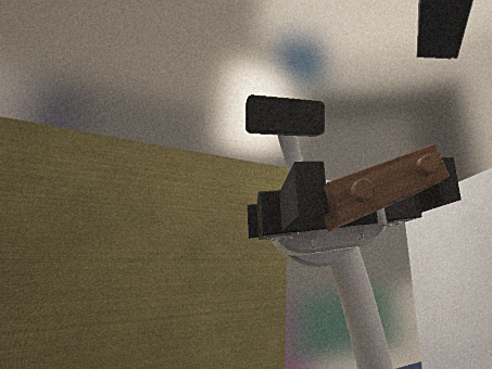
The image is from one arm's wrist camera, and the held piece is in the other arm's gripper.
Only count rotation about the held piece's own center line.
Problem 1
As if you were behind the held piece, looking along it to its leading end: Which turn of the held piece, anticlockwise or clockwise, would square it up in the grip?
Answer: anticlockwise
